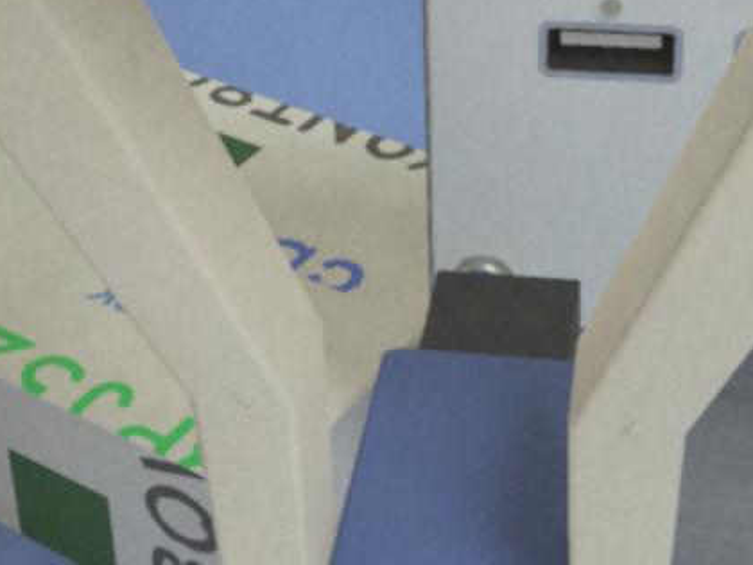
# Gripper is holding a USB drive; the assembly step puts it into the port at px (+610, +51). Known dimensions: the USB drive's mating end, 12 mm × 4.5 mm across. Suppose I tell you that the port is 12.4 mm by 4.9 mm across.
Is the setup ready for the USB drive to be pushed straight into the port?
No. Tilt the USB drive's tail end 2 deg toward the viewer, pivoting on its tip. Move the USB drive 0.006 m to the right and 0.002 m toward the viewer. Then guide it straight in.
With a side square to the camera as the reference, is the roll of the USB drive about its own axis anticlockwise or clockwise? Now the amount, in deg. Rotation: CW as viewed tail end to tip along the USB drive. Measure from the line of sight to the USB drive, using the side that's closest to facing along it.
10 deg anticlockwise
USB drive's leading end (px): [509, 293]
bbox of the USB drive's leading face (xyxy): [436, 267, 581, 319]
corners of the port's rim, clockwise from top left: [546, 27], [675, 32], [673, 76], [546, 70]
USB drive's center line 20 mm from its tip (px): [478, 458]
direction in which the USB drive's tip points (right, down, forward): [0.25, -0.53, 0.81]
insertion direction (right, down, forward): [0.23, -0.49, 0.84]
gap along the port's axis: 0.038 m
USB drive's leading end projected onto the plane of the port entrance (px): [544, 64]
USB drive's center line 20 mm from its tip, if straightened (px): [484, 451]
